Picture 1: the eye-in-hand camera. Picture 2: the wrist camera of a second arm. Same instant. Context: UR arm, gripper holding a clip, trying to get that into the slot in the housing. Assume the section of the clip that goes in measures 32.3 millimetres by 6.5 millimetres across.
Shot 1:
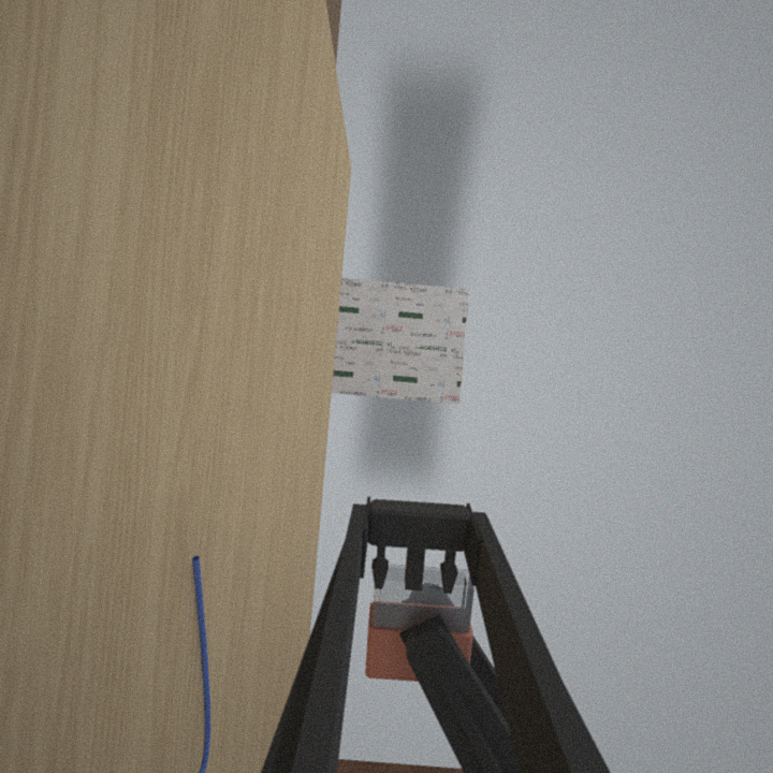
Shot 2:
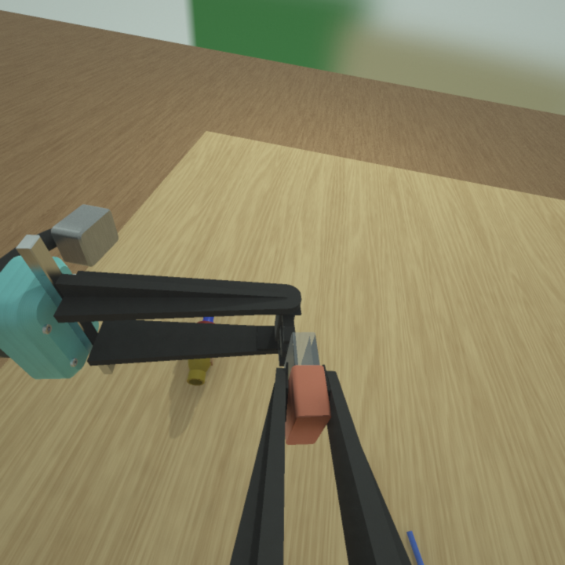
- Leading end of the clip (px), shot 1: (412, 585)
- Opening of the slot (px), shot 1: (423, 575)
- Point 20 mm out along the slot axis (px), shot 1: (427, 530)
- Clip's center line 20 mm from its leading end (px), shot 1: (416, 538)
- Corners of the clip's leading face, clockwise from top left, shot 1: (375, 576), (449, 582), (452, 594), (374, 588)
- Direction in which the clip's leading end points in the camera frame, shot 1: [-0.06, 0.98, 0.21]
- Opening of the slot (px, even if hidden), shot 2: (298, 350)
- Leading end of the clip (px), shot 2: (287, 354)
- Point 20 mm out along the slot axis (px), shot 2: (295, 321)
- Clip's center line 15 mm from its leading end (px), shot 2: (285, 332)
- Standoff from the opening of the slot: 0.1 mm
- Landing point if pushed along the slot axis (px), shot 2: (287, 354)
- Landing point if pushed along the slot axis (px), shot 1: (412, 585)
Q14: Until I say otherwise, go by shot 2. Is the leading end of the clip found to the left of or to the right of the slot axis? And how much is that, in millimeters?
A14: 6.6 mm left
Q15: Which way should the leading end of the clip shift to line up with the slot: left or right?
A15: Right
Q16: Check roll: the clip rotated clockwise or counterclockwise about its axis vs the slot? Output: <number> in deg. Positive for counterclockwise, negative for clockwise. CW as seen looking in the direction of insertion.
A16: 0
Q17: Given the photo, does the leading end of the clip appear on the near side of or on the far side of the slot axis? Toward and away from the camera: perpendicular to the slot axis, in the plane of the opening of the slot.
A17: Far side
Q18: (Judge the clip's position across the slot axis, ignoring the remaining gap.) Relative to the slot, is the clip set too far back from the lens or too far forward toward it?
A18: Too far back from the lens, 3.4 mm.
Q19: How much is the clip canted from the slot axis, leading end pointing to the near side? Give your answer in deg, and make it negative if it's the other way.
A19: 0
